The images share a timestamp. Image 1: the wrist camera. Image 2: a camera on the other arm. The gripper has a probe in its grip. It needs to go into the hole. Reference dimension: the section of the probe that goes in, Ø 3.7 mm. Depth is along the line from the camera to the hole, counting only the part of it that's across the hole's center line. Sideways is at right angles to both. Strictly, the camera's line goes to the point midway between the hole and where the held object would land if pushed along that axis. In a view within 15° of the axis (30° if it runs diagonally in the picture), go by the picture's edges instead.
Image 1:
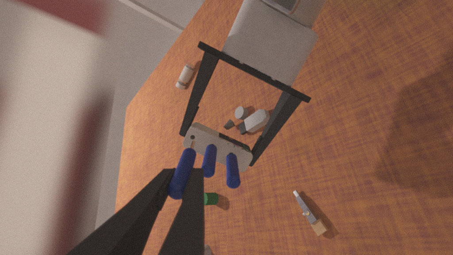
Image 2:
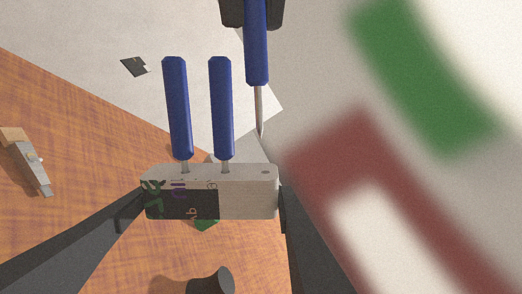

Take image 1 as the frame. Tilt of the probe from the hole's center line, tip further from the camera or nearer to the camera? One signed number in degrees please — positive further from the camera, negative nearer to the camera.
-5
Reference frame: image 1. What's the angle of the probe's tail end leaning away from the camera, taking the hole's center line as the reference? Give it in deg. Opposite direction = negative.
+5
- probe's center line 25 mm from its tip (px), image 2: [257, 86]
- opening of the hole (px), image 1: [192, 137]
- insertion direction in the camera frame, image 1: [-0.01, -0.25, 0.97]
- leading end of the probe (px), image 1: [194, 140]
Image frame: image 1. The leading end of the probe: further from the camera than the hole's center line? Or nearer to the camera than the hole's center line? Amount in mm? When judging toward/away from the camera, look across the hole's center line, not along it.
nearer, 5.1 mm
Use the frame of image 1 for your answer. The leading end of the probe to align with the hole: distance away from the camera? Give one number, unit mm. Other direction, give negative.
+5.1
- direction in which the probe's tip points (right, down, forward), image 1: [-0.02, -0.34, 0.94]
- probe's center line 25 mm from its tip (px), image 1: [189, 152]
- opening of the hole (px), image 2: [265, 171]
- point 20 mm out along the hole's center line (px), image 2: [265, 135]
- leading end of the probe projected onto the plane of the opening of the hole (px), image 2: [260, 175]
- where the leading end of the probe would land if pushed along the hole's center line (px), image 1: [196, 134]
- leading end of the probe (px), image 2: [260, 139]
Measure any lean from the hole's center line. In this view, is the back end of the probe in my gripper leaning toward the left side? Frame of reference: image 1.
No
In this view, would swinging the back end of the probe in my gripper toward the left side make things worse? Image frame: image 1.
No
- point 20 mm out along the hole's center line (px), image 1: [189, 143]
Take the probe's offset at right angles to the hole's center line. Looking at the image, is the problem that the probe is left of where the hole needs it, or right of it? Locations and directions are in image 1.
It's right of it.
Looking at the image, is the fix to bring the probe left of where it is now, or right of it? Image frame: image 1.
The fix is to bring it left.
